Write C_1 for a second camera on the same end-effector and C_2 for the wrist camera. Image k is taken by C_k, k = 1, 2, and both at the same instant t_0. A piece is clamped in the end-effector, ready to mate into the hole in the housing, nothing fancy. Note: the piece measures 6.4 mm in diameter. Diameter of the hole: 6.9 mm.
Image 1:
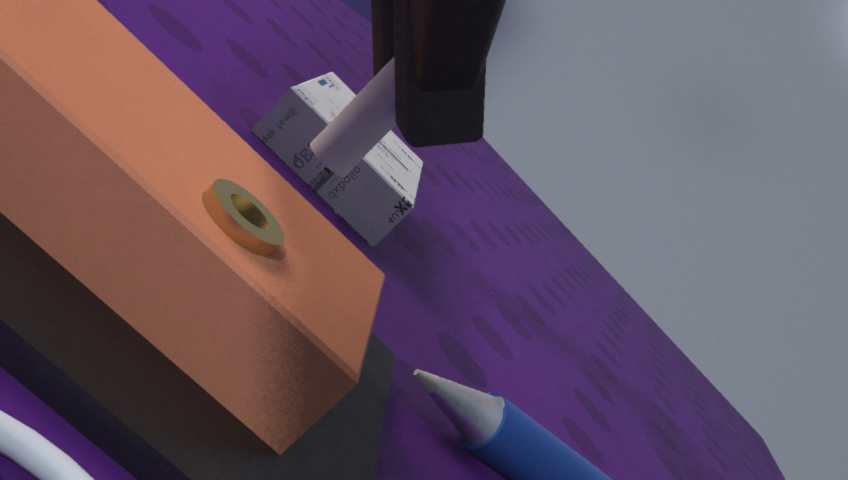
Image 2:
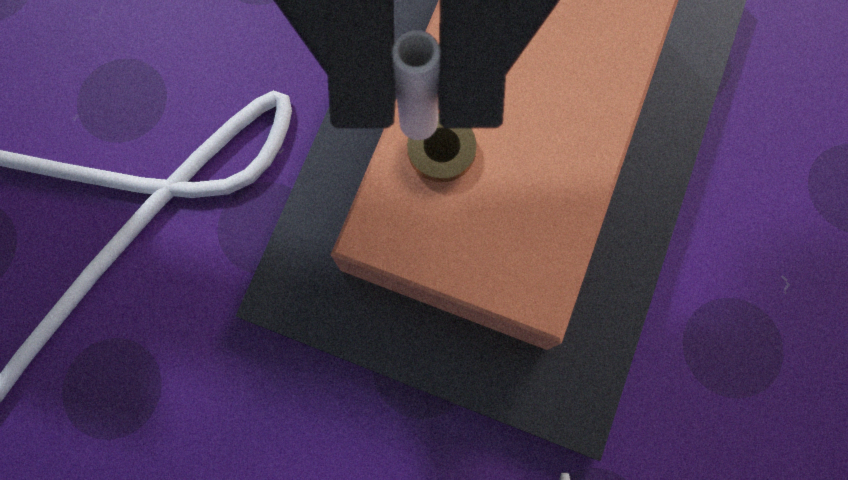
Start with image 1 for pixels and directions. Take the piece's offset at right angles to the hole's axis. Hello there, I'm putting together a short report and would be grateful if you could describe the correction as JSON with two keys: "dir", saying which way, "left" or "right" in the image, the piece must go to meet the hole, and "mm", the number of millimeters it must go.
{"dir": "left", "mm": 2.7}
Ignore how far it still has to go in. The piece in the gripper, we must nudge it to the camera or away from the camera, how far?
Away from the camera, 3.4 mm.
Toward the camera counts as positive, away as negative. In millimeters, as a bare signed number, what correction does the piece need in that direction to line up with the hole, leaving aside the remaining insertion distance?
-3.4
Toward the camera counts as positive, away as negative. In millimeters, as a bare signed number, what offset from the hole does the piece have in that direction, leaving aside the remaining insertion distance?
3.4
